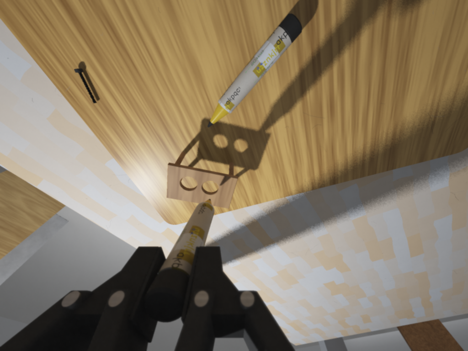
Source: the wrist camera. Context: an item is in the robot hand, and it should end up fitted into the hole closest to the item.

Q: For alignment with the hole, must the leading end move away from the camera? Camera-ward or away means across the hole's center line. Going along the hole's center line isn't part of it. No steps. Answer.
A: No
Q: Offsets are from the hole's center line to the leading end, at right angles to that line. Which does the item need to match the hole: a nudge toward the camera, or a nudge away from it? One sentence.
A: It needs a nudge toward the camera.
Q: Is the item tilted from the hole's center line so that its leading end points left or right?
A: Right
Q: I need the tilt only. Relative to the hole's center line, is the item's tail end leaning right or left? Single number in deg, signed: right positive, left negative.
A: -5
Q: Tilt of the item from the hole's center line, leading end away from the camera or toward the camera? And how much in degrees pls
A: Away, 19°
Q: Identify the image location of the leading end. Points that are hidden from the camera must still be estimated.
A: (209, 199)
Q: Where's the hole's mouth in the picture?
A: (210, 188)
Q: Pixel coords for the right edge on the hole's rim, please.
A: (218, 189)
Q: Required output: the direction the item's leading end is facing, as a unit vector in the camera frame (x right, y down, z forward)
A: [0.02, -0.22, 0.98]
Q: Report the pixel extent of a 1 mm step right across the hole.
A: 1.0
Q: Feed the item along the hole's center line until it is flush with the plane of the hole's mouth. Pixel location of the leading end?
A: (211, 192)
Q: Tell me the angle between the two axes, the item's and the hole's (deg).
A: 20°
